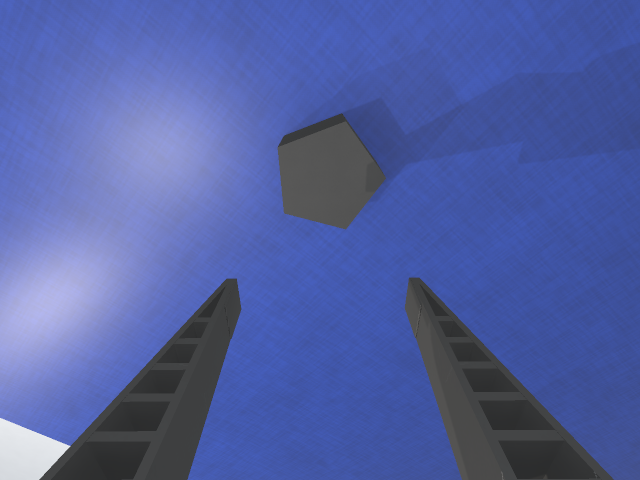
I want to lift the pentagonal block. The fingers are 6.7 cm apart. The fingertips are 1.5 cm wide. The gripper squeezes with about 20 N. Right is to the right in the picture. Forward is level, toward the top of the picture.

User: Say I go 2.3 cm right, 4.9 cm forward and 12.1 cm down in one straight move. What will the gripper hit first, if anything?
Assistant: The pentagonal block
